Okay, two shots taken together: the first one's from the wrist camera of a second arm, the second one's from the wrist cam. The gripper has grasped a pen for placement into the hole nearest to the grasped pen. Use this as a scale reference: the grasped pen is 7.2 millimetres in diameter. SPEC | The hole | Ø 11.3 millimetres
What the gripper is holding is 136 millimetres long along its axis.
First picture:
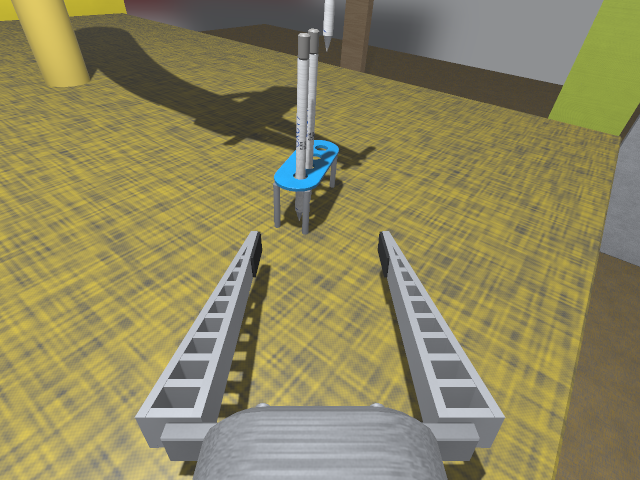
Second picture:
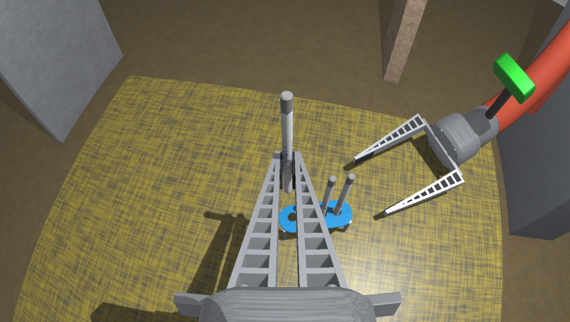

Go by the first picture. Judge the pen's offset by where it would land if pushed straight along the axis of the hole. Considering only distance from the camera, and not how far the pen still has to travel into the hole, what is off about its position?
It is too far from the camera
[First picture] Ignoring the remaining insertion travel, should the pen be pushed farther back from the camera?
No.
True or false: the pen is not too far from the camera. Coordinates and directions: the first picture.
False
